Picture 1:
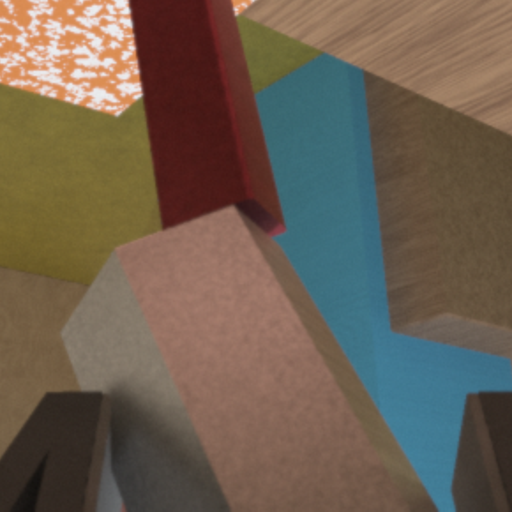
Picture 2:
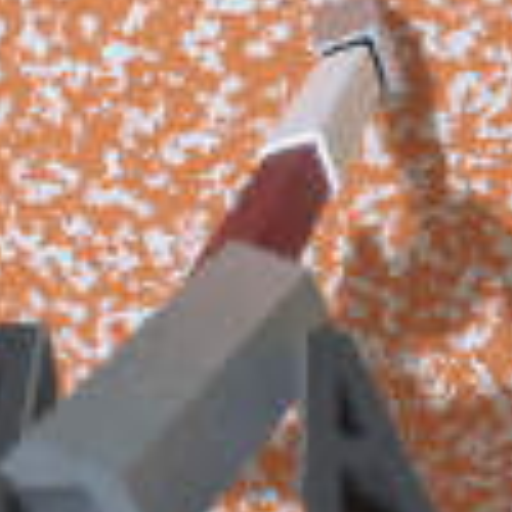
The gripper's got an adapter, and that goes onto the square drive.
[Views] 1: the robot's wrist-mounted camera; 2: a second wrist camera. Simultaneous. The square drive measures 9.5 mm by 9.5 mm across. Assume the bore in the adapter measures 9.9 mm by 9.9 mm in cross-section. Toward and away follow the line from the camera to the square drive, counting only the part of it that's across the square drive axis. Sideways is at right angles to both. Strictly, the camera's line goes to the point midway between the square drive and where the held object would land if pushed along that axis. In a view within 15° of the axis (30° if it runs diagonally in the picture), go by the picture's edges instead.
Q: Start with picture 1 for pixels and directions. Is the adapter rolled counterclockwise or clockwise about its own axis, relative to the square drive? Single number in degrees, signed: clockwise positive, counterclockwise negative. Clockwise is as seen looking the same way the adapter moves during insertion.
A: -1
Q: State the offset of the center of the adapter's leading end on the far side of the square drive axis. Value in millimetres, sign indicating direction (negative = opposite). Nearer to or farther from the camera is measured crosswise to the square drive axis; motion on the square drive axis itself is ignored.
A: 0.4
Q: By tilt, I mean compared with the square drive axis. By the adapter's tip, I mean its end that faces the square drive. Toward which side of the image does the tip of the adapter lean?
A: Left
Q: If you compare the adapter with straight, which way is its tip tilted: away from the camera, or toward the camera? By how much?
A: Away from the camera, 7 degrees
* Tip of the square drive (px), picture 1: [226, 231]
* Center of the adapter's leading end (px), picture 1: [174, 284]
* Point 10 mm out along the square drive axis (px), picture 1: [246, 333]
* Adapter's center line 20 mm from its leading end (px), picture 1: [273, 489]
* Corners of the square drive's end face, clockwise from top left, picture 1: [159, 231], [252, 196], [288, 231], [202, 261]
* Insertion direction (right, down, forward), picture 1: [-0.19, -0.79, 0.59]
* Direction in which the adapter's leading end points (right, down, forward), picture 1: [-0.44, -0.63, 0.64]
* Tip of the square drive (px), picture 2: [229, 299]
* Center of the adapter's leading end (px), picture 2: [265, 313]
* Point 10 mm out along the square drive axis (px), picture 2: [211, 332]
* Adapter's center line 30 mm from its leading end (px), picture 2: [140, 451]
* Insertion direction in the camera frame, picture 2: [0.17, -0.47, 0.87]
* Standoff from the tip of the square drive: 4.1 mm
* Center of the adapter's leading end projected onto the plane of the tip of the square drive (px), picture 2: [271, 299]
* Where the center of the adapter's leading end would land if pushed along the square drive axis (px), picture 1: [167, 244]
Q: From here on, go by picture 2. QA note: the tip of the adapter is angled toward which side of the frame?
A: Right
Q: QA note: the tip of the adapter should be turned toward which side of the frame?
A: Left
